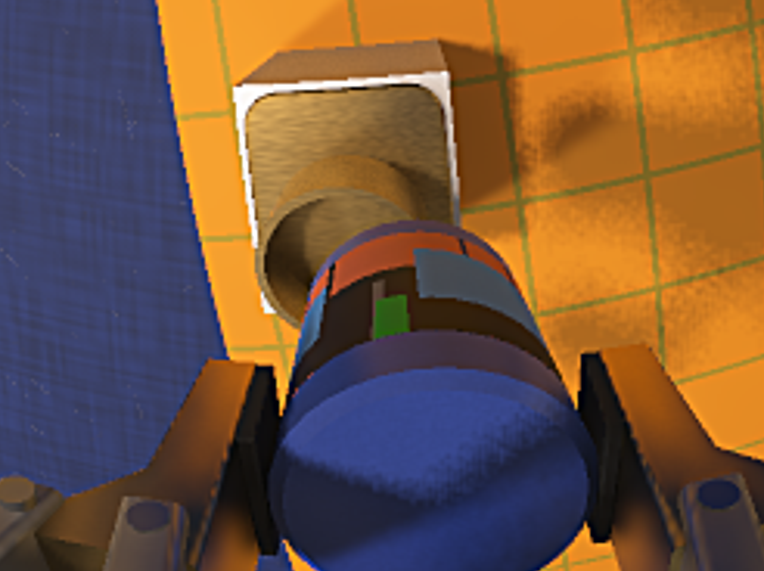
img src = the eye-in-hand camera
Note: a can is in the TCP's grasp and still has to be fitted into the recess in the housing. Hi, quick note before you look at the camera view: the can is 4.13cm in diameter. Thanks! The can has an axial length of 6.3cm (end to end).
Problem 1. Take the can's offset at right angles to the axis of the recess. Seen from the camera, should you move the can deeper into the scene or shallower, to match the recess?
Deeper

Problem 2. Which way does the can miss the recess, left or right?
right

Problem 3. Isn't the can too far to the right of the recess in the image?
Yes

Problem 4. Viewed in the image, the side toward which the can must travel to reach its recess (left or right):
Left

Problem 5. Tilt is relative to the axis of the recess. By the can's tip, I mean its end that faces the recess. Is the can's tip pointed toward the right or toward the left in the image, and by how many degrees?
Toward the left, 2°

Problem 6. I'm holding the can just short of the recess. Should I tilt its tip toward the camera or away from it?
Toward the camera.

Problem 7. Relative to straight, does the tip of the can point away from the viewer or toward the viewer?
away

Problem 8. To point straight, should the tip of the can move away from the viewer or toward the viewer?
toward
